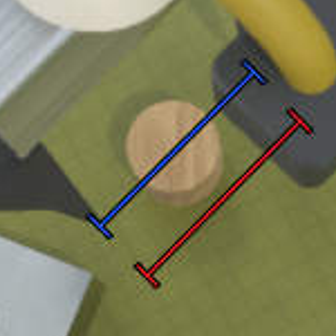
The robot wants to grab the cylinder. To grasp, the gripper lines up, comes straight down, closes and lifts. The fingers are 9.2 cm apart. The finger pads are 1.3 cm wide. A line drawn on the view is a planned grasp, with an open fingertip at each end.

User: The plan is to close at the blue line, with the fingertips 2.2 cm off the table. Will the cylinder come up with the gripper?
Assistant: Yes.
